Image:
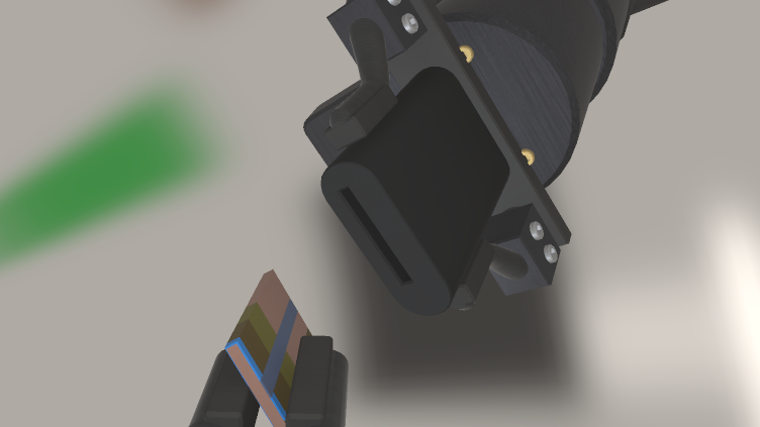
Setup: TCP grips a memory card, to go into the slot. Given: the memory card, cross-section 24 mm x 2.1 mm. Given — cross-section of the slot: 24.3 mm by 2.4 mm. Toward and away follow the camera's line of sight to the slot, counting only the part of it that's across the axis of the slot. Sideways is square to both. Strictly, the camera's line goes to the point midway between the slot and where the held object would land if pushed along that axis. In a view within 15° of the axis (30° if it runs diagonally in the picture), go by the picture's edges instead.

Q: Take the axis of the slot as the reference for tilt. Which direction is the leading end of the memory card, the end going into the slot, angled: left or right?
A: left

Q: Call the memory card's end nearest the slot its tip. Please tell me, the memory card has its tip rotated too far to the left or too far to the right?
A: Too far to the left.

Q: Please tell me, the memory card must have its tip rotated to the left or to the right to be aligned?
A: To the right.

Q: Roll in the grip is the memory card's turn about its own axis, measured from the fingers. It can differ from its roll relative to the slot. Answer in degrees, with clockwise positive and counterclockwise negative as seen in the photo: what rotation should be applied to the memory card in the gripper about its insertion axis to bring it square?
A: +30°

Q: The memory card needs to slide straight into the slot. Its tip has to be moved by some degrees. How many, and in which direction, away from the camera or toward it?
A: 31 degrees, toward the camera.

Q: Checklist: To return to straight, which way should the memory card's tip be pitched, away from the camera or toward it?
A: The tip should be pitched 31° toward the camera.

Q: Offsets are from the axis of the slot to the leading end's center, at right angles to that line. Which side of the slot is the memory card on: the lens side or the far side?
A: the far side

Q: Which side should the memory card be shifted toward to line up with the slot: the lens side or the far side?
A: the lens side

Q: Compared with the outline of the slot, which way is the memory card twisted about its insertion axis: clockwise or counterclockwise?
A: It's twisted clockwise.

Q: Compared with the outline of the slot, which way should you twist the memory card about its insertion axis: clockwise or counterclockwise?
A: Twist it counterclockwise.

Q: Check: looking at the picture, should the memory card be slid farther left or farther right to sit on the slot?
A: Farther right

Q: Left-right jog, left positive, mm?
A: -2 mm
